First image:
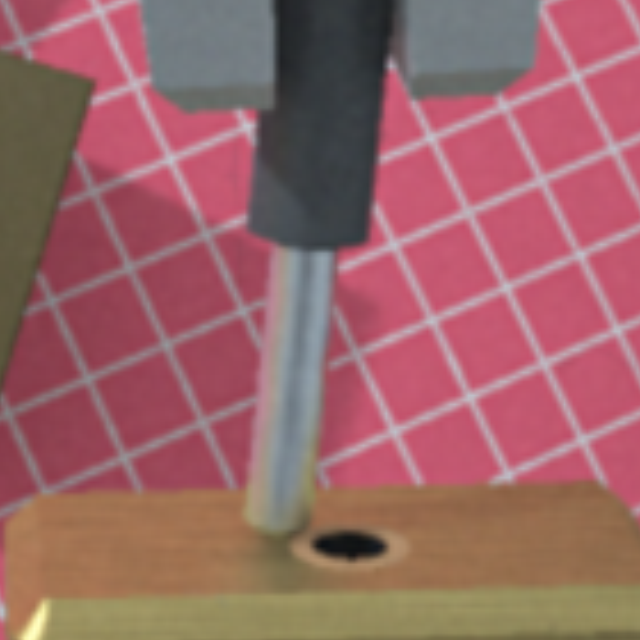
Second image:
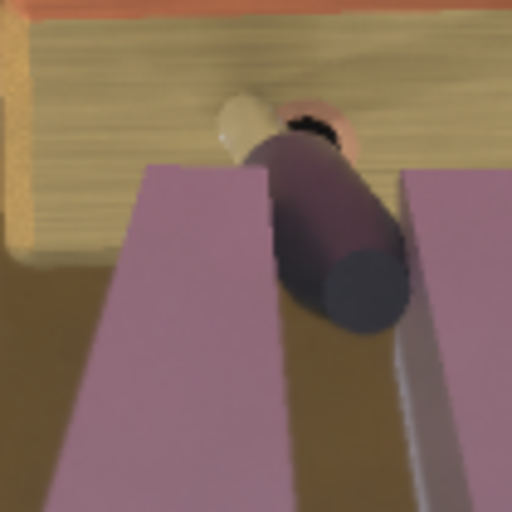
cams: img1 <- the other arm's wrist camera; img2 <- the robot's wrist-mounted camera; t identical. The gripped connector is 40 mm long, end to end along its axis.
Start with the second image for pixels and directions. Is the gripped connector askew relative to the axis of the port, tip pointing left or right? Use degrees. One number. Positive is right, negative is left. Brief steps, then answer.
Tip at [245, 121]
30 mm back along its center line: [332, 243]
If it were straight, that would be at [285, 279]
The difference has a component of 55.0 px right
At about 17.8 px/mm, that's 55.0 / 17.8 = 3.1 mm
Its rear end leans asin(3.1 / 30) = 6° that way, so its tip points left
Answer: -6
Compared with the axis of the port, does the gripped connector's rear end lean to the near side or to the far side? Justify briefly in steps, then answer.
Tip at [245, 121]
30 mm back along its center line: [332, 243]
If it were straight, that would be at [285, 279]
The difference has a component of 21.1 px to the near side
At about 16.88 px/mm, that's 21.1 / 16.88 = 1.3 mm
Its rear end leans asin(1.3 / 30) = 2° that way, so its tip points to the far side
Answer: near side
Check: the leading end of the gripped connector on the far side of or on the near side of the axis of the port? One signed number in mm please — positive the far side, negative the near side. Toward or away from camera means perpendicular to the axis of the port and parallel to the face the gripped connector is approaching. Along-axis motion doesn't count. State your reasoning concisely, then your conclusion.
The second image: tip at [245, 121], port at [306, 149]
The first image: tip at [277, 529], port at [349, 546]
Let g be the gap along the axis, d the offset away from the second image's camera, and s the offset to the right in the second image
s ≈ -3.4 mm
In the second image it looks -2.9 mm out along the axis: 0.32 g + 0.95 d + 0.02 s = -2.9
In the first image it looks 0.9 mm out along the axis: 0.92 g - 0.36 d + 0.15 s = 0.9
Solving: g = 0.3 mm, d = -3.1 mm
Answer: -3.1
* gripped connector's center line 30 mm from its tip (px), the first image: [328, 30]
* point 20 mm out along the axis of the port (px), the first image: [357, 220]
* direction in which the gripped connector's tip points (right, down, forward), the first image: [-0.09, 0.98, 0.20]
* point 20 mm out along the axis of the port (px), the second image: [337, 251]
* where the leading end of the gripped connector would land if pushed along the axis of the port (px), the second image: [244, 120]
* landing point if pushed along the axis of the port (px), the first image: [277, 533]
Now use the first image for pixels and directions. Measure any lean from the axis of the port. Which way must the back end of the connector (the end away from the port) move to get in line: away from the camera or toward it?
Toward it
